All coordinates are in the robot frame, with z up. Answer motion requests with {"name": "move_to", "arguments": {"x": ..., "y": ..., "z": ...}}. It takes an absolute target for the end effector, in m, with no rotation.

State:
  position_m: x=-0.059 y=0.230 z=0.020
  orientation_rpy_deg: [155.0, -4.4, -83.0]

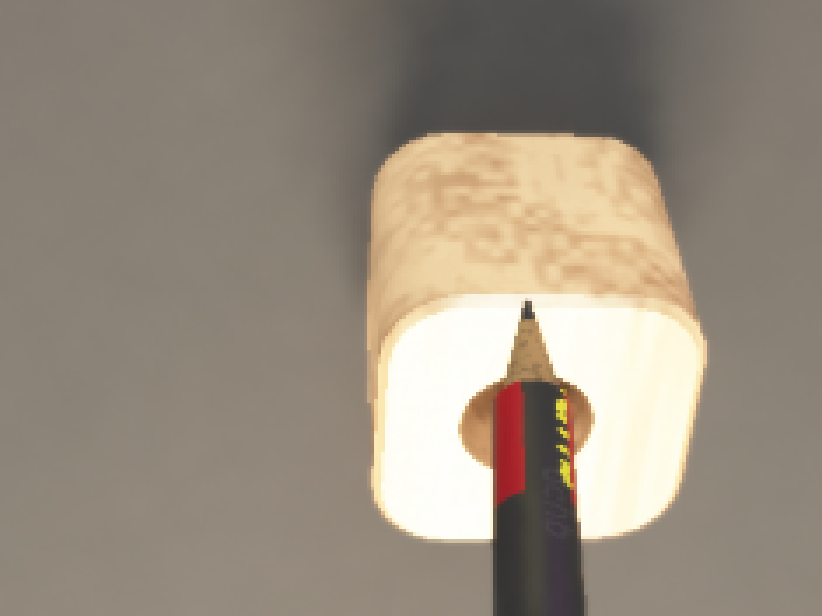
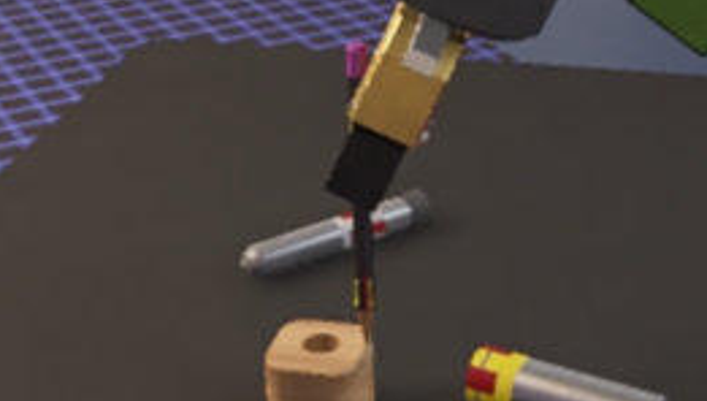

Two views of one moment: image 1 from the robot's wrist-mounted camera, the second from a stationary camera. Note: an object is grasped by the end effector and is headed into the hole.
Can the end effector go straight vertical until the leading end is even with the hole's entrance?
{"name": "move_to", "arguments": {"x": -0.059, "y": 0.230, "z": 0.020}}
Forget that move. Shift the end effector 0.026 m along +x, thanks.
{"name": "move_to", "arguments": {"x": -0.033, "y": 0.230, "z": 0.020}}
